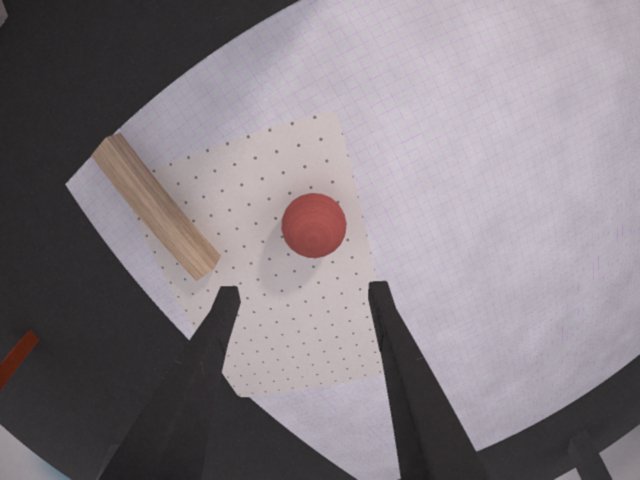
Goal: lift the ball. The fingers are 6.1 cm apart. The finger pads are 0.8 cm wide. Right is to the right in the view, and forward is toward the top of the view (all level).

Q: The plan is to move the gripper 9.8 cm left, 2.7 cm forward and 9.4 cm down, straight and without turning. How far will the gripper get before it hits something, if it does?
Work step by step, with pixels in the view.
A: Path of the gripper's tip: [303, 293] to [174, 185]
Height above the table: 13.1 cm to 3.7 cm
Nothing is in the way.
Answer: All the way

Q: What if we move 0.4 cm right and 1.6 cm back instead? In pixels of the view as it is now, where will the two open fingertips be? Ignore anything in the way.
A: [252, 320] and [373, 316]

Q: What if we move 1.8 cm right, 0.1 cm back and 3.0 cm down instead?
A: [282, 263] and [392, 259]

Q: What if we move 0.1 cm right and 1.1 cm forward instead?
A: [239, 275] and [372, 271]

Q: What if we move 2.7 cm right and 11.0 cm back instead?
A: [303, 421] and [392, 416]

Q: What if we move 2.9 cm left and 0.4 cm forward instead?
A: [182, 285] and [305, 283]

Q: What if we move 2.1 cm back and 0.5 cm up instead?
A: [243, 334] and [365, 331]

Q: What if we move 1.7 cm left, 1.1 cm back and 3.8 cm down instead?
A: [226, 272] and [328, 269]

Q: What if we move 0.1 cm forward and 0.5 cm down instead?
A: [241, 286] and [366, 282]
